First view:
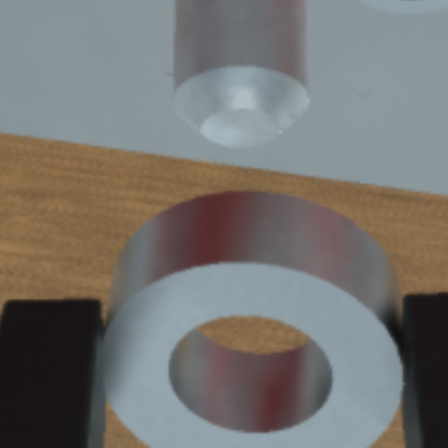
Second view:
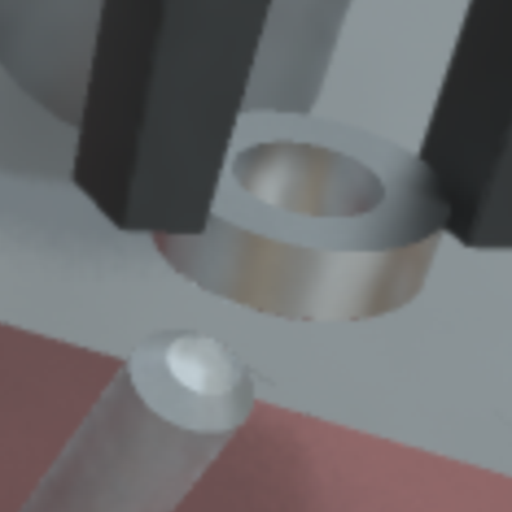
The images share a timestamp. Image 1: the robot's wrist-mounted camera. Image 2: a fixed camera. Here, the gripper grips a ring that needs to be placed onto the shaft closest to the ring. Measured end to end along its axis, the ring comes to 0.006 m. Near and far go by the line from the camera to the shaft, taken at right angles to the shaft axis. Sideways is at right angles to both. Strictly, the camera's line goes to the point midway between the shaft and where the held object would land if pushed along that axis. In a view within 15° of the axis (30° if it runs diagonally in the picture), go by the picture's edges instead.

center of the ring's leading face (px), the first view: x=256, y=296
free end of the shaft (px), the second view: x=203, y=365
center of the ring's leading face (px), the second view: x=284, y=249

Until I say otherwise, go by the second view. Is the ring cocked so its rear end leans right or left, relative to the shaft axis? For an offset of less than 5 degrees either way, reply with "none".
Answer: left

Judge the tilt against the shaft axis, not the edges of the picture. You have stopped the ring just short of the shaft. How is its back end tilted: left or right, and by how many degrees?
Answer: Left, 16°
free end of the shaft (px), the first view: x=241, y=128
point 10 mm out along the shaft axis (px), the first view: x=242, y=272
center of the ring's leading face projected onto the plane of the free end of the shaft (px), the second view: x=210, y=349

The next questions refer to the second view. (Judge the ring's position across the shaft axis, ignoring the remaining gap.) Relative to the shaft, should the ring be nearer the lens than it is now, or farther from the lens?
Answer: Nearer
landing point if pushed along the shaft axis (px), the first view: x=254, y=117
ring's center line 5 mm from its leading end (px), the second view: x=304, y=190
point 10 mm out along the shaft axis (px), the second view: x=263, y=284

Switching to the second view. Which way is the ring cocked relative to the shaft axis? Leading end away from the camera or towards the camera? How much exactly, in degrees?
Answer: towards, 12 degrees

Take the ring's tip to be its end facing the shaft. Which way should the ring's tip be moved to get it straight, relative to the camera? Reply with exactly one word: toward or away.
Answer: away
